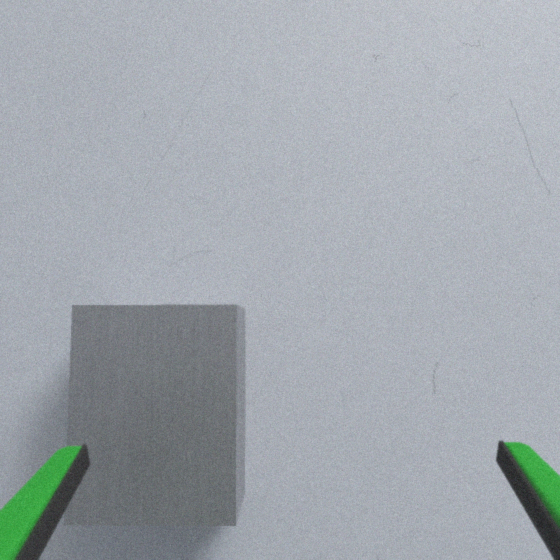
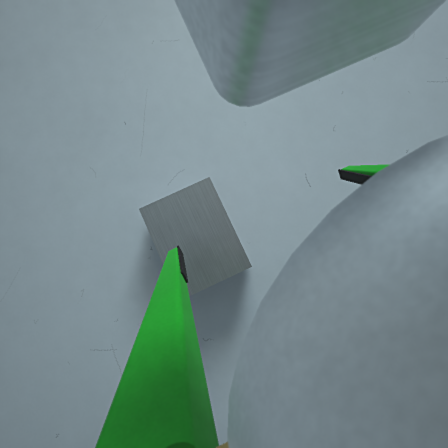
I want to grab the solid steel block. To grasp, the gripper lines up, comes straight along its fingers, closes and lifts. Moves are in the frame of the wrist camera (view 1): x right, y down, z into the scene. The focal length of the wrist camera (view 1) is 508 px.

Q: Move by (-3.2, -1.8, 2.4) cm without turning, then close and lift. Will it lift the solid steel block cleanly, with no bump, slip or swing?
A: Yes.
